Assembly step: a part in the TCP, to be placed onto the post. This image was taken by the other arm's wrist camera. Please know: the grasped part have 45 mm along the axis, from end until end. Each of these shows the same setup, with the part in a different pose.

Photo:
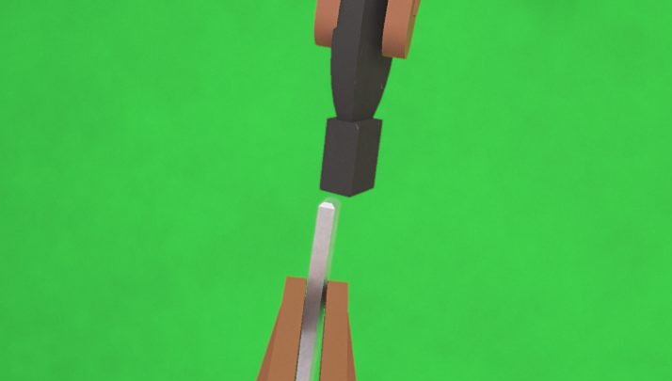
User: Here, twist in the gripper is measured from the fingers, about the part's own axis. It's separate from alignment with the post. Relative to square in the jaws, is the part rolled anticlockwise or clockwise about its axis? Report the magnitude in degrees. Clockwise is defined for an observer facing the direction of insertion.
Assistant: 18 degrees clockwise

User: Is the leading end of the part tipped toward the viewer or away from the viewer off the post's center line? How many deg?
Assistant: 2 degrees away

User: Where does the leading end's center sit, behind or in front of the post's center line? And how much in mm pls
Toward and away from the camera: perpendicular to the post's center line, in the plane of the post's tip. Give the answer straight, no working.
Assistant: 0.3 mm in front

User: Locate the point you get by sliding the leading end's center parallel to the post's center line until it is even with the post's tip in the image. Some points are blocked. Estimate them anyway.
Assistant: (344, 202)

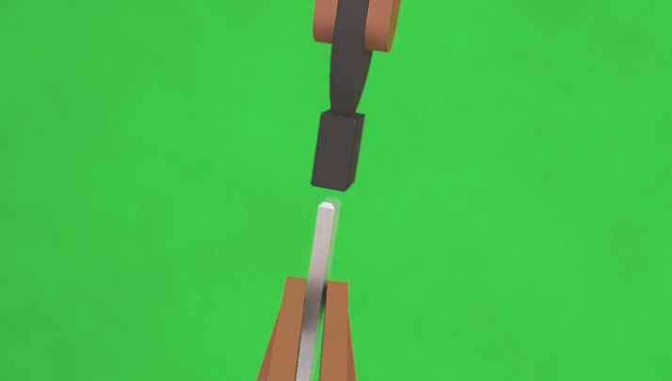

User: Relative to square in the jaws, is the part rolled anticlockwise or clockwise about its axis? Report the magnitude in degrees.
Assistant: 0 degrees

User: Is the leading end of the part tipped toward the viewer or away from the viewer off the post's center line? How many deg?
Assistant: 0 degrees

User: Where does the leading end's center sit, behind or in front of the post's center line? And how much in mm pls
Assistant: 0.0 mm

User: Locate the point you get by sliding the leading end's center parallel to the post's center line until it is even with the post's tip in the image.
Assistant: (330, 200)
